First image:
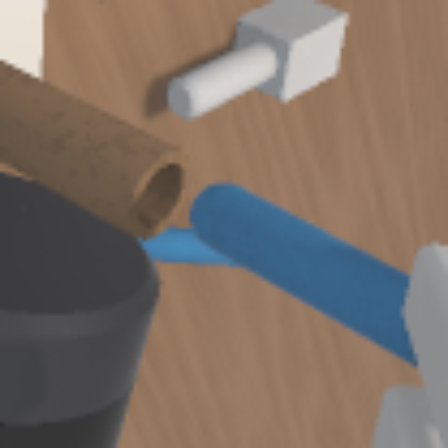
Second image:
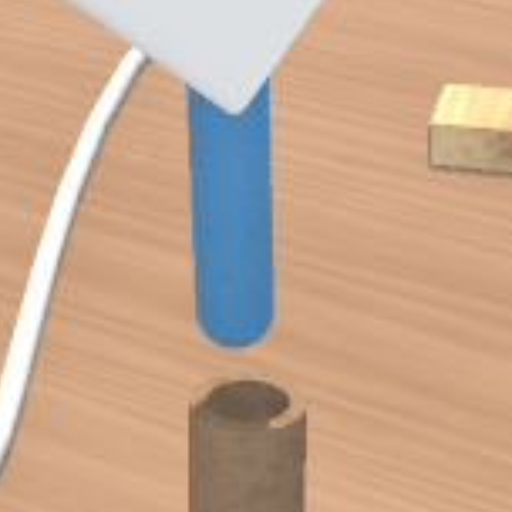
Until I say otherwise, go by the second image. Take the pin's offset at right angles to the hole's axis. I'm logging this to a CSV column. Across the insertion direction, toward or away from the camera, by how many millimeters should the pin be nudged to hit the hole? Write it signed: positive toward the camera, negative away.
1.3
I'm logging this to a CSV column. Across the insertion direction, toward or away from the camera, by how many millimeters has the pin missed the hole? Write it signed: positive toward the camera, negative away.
-1.3
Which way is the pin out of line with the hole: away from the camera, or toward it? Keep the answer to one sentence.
It is out of line away from the camera.
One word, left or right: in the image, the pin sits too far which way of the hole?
left
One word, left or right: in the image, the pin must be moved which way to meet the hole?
right
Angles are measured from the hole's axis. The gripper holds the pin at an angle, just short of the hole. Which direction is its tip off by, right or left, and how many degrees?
Right, 2 degrees
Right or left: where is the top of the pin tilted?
left
